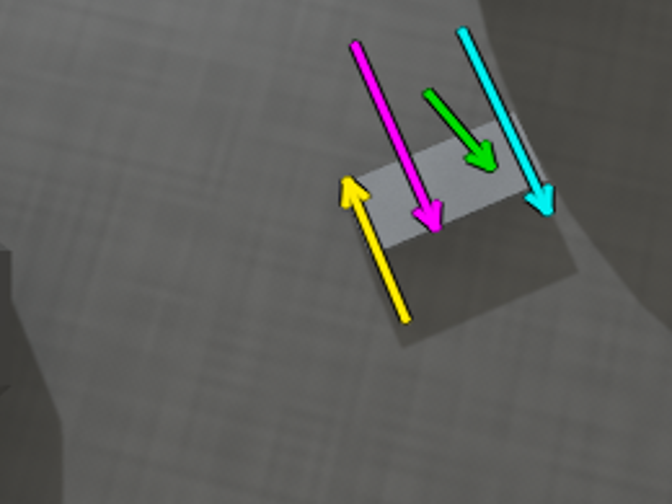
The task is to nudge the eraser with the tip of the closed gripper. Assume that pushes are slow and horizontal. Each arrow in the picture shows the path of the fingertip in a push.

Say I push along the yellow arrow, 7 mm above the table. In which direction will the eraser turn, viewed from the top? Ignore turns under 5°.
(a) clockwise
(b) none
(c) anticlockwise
a
